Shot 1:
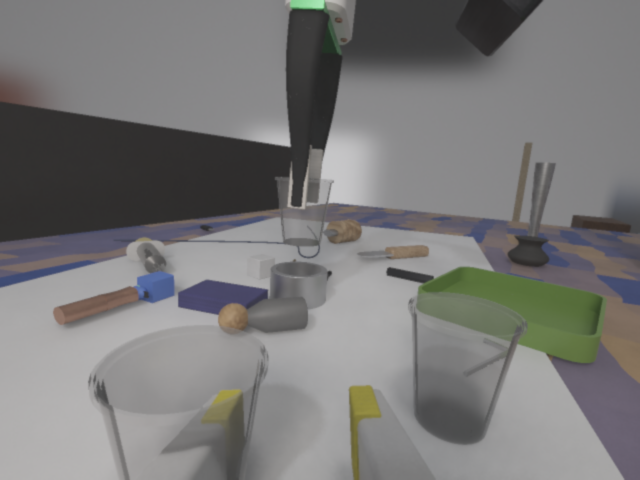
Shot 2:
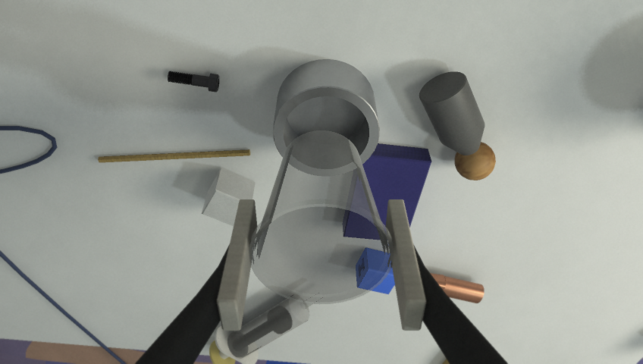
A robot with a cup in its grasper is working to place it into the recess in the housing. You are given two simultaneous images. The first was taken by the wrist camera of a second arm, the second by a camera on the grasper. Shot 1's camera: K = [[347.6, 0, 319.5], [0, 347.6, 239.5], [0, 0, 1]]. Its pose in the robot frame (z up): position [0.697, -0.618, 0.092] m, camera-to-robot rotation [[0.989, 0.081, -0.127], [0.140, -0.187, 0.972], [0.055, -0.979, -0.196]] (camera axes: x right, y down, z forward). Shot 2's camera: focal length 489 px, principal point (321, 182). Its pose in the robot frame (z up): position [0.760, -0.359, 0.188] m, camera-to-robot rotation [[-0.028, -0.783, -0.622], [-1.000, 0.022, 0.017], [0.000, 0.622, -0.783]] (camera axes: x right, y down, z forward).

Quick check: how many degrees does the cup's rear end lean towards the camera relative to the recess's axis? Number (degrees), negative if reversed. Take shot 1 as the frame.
0
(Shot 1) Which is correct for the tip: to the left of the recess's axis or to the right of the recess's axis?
Right
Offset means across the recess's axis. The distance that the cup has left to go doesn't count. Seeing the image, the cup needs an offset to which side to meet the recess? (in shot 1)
The left
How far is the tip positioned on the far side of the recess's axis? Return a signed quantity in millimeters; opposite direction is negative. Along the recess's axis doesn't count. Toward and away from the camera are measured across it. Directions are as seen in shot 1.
1.8
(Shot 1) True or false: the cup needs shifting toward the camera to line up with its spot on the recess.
True
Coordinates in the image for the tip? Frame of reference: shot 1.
(301, 242)
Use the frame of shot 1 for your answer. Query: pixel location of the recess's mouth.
(299, 268)
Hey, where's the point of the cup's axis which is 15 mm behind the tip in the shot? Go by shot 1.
(302, 223)
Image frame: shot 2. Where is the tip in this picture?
(321, 163)
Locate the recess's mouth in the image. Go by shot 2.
(326, 134)
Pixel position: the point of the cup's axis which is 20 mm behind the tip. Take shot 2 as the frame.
(321, 196)
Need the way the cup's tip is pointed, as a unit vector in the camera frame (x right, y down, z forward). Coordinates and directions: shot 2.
[0.00, -0.62, 0.78]
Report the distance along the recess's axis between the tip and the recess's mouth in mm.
20.9 mm
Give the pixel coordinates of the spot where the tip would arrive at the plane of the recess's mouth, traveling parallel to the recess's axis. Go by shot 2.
(321, 133)
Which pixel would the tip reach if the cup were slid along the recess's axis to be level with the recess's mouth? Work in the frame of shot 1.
(300, 268)
